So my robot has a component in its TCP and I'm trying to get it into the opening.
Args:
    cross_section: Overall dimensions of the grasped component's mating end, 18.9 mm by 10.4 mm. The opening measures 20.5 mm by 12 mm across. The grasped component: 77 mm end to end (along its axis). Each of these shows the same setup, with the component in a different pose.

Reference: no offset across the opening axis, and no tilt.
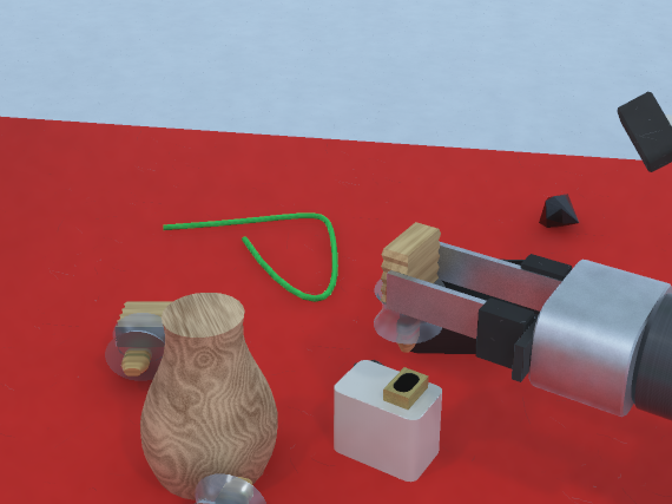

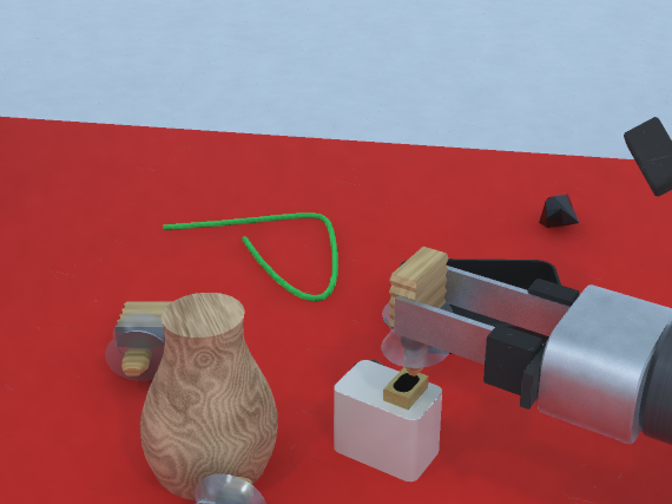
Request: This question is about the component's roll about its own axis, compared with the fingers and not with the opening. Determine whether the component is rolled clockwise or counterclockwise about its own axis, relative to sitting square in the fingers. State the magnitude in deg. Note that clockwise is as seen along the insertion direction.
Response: 0 deg
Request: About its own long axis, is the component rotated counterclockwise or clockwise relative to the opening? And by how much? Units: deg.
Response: 0 deg
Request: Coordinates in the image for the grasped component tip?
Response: (415, 370)
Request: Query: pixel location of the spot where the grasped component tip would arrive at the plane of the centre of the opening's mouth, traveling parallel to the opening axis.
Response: (414, 386)
